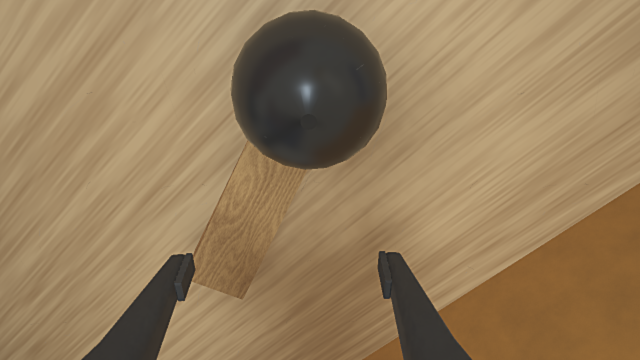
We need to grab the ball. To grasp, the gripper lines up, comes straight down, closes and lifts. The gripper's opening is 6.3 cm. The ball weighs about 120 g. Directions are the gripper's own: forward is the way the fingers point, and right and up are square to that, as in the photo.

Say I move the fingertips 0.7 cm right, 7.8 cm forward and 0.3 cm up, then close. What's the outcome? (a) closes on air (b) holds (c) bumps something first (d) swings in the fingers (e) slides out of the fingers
e
